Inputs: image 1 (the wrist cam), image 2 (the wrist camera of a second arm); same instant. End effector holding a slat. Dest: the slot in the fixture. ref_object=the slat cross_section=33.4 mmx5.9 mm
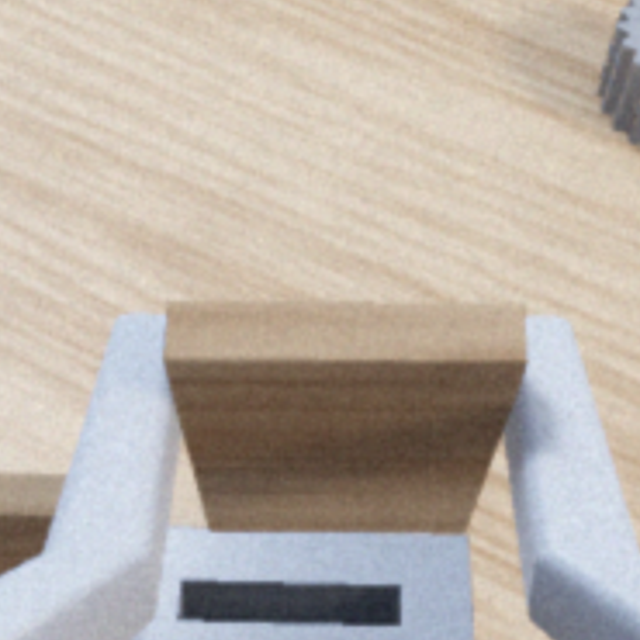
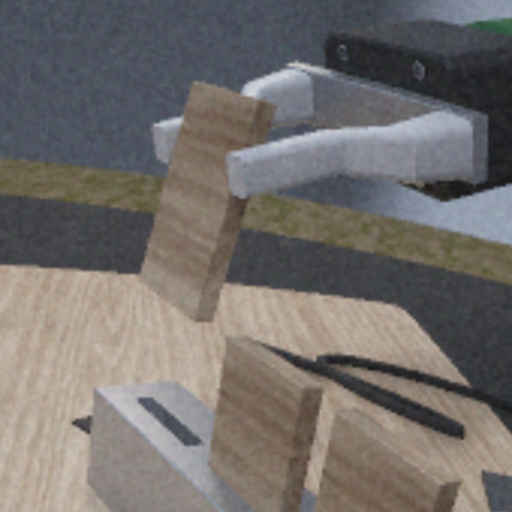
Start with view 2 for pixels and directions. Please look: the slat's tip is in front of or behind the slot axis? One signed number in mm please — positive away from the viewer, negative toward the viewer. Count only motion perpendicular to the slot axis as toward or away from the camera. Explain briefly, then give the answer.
View 2: tip at [173, 301], slot at [168, 420]
View 1: tip at [338, 510], slot at [290, 602]
Let g be the gap along the axis, d the offset away from view 2's camera, and s the offset to the right in view 2
s ≈ -2.5 mm
In view 2 it looks 33.8 mm out along the axis: 0.91 g + 0.41 d = 33.8
In view 1 it looks 5.4 mm across the axis (right is positive): 0.88 d - 0.47 s = 5.4
Solving: g = 35.0 mm, d = 4.8 mm
Final answer: 4.8
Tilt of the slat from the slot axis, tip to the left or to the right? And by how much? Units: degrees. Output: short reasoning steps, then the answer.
Tip at [173, 301]
50 mm back along its center line: [221, 131]
If it were straight, that would be at [195, 126]
The difference has a component of 26.7 px to the right
At about 3.77 px/mm, that's 26.7 / 3.77 = 7.1 mm
Its back end leans asin(7.1 / 50) = 8° that way, so its tip points to the left
Final answer: 8° left
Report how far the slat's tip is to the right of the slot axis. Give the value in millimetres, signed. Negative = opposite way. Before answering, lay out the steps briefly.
Tip at [173, 301], slot at [168, 420]
Gap along the axis ≈ 35.0 mm
Pushed straight in, it lands at [160, 412]
Its miss has a component of 8.5 px to the left
Scale that way ≈ 3.39 px/mm
Offset = 8.5 / 3.39 = 2.5 mm
Final answer: -2.5
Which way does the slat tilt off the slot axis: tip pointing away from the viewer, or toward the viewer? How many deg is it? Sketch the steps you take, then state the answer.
If it were straight, the slat would be seen about 73° from end-on
It's seen about 76° from end-on
Its back end leans 76 - 73 = 3° away from the viewer, so its tip points toward the viewer
Final answer: 3° toward
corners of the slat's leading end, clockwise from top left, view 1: [212, 487], [463, 488], [465, 534], [209, 533]
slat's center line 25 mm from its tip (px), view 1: [340, 452]
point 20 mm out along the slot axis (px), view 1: [294, 552]
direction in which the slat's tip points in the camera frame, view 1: [-0.04, 0.53, 0.84]
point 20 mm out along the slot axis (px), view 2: [175, 356]
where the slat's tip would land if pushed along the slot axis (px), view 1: [325, 605]
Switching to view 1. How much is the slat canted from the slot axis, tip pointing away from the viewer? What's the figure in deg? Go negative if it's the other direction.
8
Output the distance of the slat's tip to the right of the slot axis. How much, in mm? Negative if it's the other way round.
5.3
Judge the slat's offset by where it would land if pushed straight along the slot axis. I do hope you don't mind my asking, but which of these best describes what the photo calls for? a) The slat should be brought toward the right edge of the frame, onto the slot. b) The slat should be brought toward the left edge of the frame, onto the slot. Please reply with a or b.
b
